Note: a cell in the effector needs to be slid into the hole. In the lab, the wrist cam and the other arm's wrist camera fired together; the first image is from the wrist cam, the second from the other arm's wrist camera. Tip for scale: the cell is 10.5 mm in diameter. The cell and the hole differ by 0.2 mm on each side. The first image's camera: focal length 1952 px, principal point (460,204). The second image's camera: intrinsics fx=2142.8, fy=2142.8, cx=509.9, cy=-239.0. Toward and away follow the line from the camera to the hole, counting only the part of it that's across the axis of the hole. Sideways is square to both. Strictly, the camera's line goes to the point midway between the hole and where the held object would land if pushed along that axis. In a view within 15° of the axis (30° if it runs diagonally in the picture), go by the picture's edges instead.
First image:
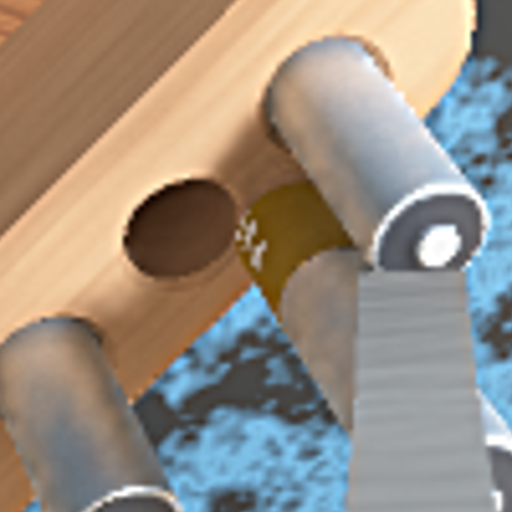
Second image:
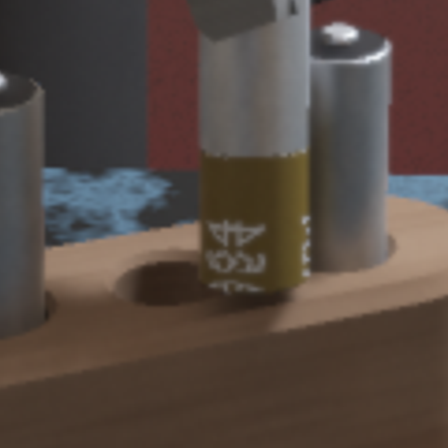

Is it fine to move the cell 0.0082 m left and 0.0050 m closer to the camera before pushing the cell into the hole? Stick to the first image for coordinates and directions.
No. Tilt the cell's rear end 11 deg farther from the camera, pivoting on its tip. Then make that move, and slide it straight in.
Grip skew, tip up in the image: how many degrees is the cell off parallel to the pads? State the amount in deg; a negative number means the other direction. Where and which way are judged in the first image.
0
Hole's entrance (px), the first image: (185,235)
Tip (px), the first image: (290,232)
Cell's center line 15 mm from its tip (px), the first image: (344,310)
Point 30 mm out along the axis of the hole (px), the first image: (313,454)
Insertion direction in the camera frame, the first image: [-0.44, -0.56, 0.70]
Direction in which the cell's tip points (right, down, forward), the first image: [-0.37, -0.43, 0.82]
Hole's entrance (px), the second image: (168,276)
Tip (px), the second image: (254,281)
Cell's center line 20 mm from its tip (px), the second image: (254,77)
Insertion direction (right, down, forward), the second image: [-0.03, 0.98, 0.21]
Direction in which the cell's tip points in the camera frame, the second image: [0.00, 1.00, 0.03]
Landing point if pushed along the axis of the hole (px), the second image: (254,295)
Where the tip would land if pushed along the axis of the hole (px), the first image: (284,222)
